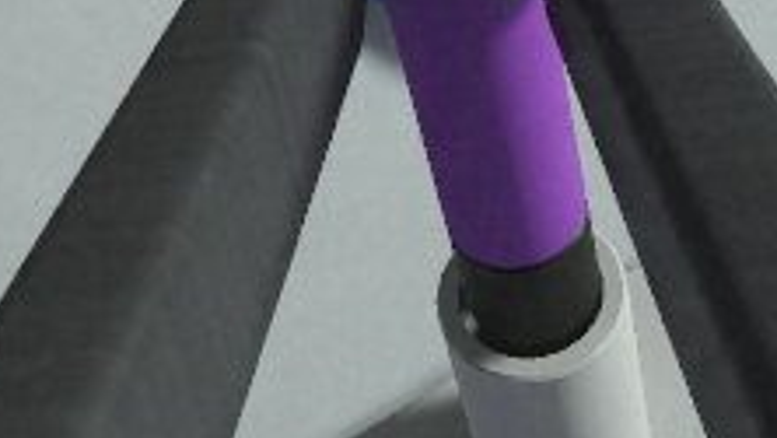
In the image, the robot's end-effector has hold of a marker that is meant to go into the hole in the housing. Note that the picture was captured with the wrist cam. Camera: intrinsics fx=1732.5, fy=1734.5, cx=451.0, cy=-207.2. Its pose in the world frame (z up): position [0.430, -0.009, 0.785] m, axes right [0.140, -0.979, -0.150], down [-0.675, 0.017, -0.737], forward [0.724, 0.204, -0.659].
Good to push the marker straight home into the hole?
Yes. It's lined up and straight, so guide it straight in.
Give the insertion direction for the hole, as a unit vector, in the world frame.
[0.00, 0.00, -1.00]
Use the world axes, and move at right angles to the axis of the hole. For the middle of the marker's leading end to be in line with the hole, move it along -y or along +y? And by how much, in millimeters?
+y, 0.3 mm
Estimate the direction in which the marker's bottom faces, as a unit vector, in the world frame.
[0.00, 0.00, -1.00]
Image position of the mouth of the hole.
[530, 291]
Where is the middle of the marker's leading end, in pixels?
[533, 288]
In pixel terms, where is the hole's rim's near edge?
[544, 356]
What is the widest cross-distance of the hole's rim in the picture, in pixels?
147 px
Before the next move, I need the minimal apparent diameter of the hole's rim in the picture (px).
128 px
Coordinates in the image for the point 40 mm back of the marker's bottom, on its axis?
[477, 36]
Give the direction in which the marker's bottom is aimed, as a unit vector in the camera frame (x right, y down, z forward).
[0.15, 0.74, 0.66]
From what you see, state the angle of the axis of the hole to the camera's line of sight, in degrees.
33°
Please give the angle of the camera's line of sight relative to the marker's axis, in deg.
33°
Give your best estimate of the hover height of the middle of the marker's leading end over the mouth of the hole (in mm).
0.2 mm
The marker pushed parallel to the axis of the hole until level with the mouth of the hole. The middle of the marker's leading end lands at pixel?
[533, 288]
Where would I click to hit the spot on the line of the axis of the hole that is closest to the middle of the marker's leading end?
[530, 290]
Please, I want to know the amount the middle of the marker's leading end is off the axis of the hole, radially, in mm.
0.4 mm
